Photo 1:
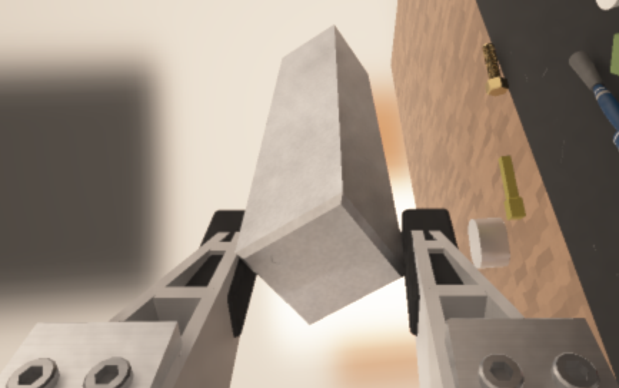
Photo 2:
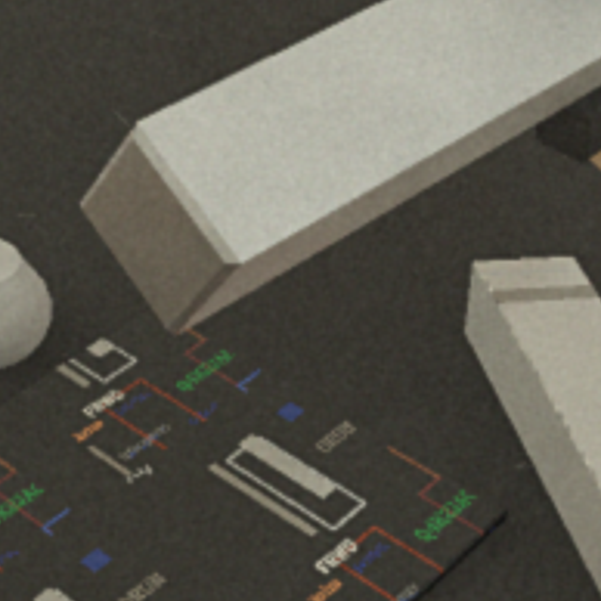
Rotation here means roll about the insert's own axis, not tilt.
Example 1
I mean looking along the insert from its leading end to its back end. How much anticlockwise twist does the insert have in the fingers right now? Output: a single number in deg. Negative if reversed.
-32
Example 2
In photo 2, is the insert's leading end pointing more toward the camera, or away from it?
Toward
